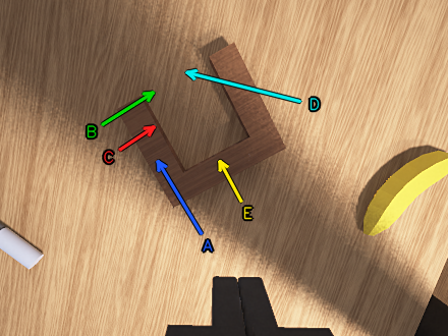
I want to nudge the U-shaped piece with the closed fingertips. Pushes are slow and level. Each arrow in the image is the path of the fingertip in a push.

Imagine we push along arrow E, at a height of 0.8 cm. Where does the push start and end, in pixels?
From (241, 201) to (219, 161)

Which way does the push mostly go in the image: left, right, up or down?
up

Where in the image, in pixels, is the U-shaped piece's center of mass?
(207, 138)

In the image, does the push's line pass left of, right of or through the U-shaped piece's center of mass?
Through it

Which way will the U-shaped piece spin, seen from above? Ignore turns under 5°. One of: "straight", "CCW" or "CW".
straight
